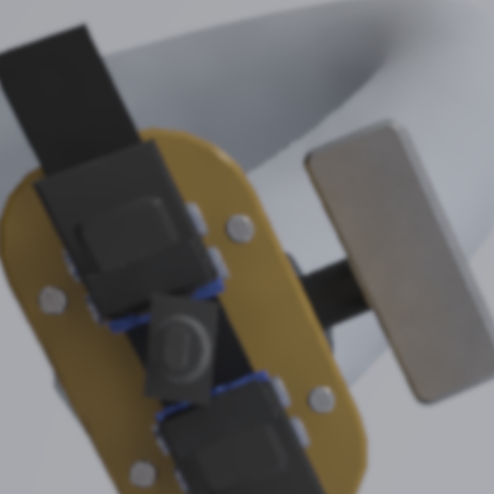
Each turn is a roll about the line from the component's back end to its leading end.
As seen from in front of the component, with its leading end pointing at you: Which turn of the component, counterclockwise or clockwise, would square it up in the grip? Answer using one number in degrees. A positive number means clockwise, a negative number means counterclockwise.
-31
